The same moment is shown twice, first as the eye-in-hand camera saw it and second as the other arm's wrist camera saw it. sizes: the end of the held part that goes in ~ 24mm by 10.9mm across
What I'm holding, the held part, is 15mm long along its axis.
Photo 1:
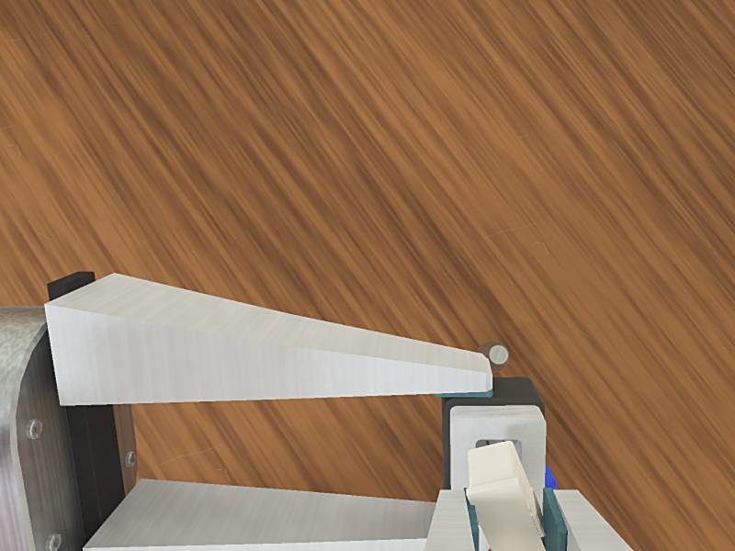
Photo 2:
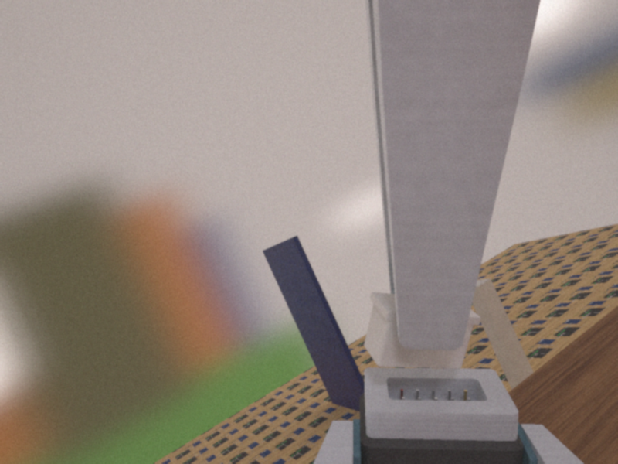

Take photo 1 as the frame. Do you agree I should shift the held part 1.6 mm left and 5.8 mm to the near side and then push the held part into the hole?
No. That move goes the wrong way. Swing the held part's rear end 6.1 degrees right and 11.2 degrees to the near side, pivoting on its leading end. Roll it 19.3 degrees clockwise, as seen from its rear end. Move the held part 1.6 mm left and 5.8 mm to the far side. Then guide it straight in.
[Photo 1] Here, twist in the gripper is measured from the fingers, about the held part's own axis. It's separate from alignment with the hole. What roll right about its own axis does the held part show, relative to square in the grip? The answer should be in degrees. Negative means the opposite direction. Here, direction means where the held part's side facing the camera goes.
-19.7
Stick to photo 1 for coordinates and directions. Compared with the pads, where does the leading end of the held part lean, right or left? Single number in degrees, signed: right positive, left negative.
3.5
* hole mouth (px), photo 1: [498, 483]
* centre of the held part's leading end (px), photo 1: [504, 481]
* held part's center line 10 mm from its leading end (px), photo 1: [508, 514]
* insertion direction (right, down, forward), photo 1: [0.06, -0.22, 0.97]
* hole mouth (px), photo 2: [434, 388]
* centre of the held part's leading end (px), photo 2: [412, 356]
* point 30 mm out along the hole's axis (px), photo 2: [436, 279]
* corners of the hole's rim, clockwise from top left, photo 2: [386, 377], [477, 378], [488, 401], [388, 399]
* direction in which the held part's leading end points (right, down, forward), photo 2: [-0.18, 0.95, 0.26]
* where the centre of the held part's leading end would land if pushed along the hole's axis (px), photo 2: [411, 388]
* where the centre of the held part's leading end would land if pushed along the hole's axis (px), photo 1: [499, 462]
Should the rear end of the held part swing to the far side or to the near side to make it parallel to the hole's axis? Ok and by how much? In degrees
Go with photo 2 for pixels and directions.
far side, 1.7 degrees
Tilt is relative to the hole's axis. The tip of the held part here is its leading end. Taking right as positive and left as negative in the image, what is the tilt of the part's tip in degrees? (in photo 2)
-12.6°
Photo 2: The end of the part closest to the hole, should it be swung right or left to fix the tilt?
It should be swung right.
